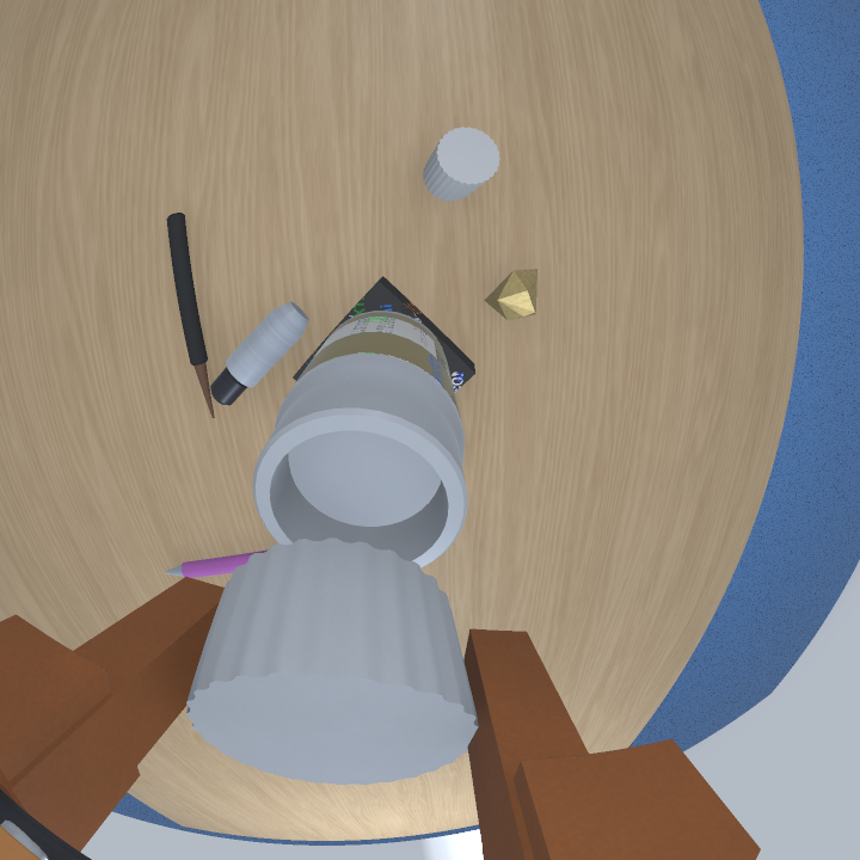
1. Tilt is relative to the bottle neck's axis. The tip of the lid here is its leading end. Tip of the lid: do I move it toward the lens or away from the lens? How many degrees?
Toward the lens, 6°
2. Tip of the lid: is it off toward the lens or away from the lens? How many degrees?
Away from the lens, 6°
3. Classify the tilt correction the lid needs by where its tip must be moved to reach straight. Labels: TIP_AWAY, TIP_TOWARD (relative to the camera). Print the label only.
TIP_TOWARD
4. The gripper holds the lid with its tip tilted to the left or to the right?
The tip is tilted to the left.
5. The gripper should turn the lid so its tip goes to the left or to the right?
So the tip goes to the right.
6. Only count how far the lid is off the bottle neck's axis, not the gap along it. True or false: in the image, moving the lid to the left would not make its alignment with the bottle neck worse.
False
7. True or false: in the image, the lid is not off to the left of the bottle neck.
False
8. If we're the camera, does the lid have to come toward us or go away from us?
toward us
